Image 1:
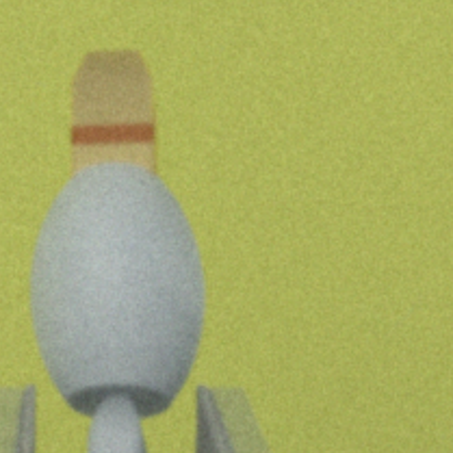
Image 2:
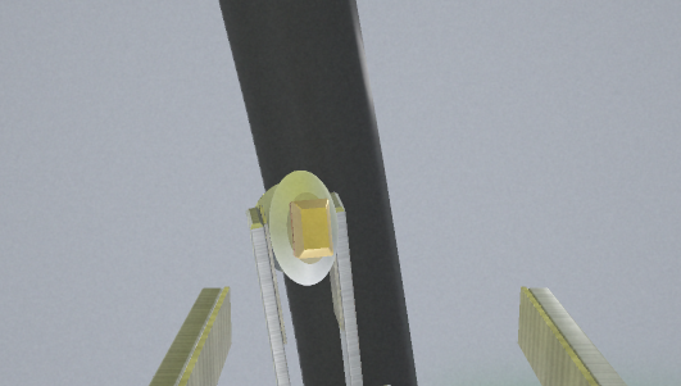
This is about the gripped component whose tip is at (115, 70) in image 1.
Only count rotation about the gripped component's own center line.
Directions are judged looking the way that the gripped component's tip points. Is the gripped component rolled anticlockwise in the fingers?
Yes

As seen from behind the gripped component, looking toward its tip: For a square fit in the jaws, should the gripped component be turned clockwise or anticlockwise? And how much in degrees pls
6° clockwise
